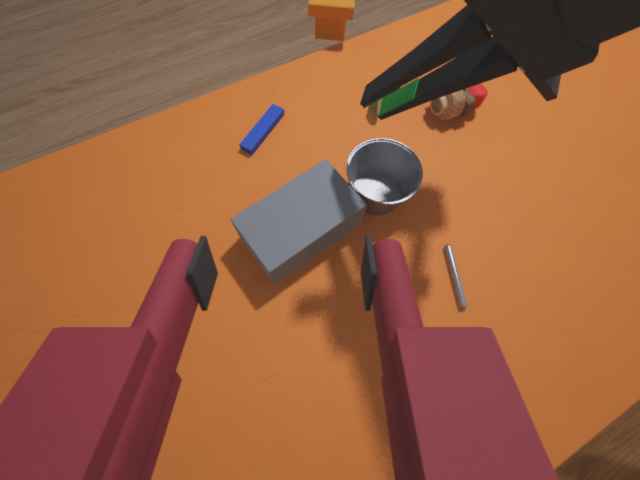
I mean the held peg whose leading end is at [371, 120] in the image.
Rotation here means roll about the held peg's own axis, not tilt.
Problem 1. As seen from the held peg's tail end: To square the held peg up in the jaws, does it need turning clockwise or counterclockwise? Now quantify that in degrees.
29° clockwise
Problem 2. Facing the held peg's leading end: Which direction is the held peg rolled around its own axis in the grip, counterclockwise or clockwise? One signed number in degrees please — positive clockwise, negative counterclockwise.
29
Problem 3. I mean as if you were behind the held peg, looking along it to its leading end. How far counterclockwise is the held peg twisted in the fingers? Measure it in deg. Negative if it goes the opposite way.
29
